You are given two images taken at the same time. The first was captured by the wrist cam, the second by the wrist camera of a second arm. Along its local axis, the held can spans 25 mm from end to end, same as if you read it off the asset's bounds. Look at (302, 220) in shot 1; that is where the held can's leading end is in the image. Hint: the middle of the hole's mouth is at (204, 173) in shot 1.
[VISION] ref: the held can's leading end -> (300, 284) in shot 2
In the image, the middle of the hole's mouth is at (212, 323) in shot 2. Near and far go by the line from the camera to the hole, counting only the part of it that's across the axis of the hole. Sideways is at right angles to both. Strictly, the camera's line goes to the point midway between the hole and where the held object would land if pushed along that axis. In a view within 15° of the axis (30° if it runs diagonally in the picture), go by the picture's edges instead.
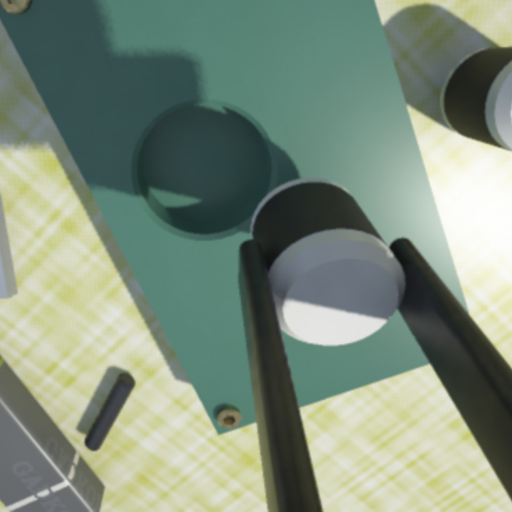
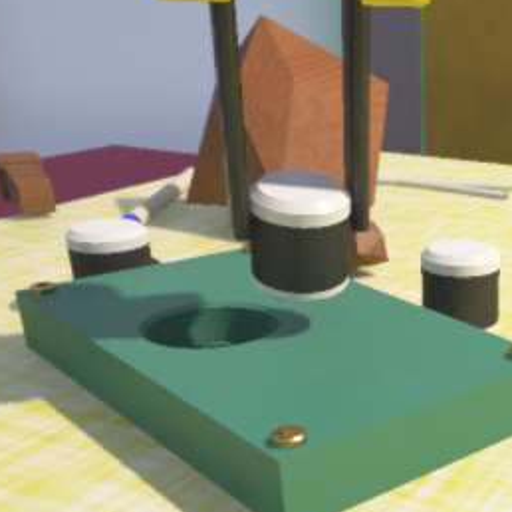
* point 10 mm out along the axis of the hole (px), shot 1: (204, 185)
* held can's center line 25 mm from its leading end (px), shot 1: (339, 303)
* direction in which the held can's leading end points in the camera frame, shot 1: [-0.02, -0.46, 0.89]
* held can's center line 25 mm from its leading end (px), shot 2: (300, 186)
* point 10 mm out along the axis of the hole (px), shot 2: (207, 284)
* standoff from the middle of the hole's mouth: 10 mm
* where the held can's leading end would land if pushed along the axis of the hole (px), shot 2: (303, 324)
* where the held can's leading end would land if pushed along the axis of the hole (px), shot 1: (292, 204)
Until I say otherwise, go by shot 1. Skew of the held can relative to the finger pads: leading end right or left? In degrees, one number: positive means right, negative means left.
-2
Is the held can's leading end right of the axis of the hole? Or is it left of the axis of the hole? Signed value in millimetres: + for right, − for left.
17
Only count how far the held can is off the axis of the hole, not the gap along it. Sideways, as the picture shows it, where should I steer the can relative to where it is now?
Further left
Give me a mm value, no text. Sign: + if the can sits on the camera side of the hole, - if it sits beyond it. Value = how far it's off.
-15
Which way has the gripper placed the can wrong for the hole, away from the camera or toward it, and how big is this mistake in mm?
Away from the camera, 15 mm.
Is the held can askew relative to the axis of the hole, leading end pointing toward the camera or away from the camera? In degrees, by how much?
toward, 11 deg
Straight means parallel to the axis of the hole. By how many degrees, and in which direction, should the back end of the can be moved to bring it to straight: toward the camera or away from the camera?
11°, toward the camera
